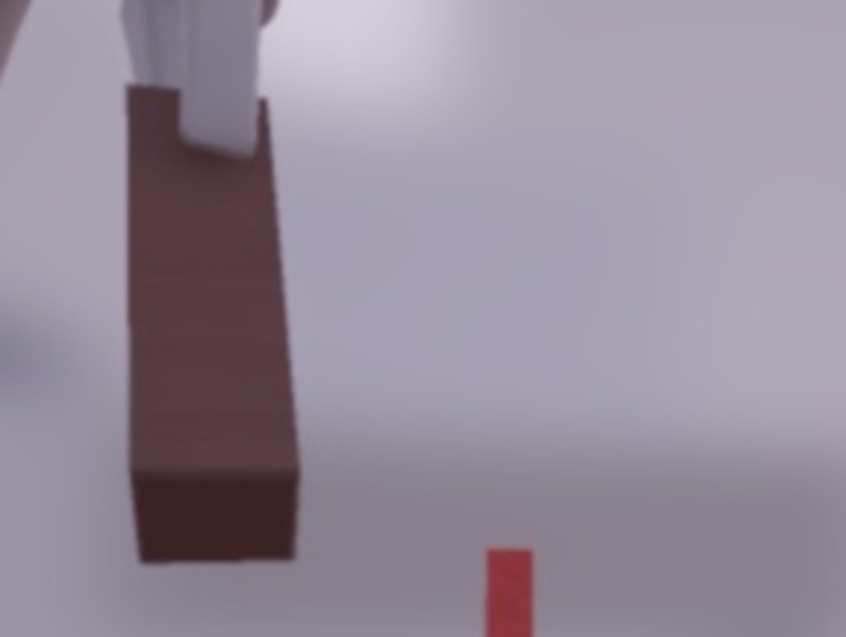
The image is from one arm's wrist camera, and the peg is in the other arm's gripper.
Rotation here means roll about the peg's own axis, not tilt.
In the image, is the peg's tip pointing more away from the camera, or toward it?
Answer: Toward
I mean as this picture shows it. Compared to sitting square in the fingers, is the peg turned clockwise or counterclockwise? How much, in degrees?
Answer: Counterclockwise, 11 degrees
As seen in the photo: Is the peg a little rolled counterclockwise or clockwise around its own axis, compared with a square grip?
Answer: Counterclockwise
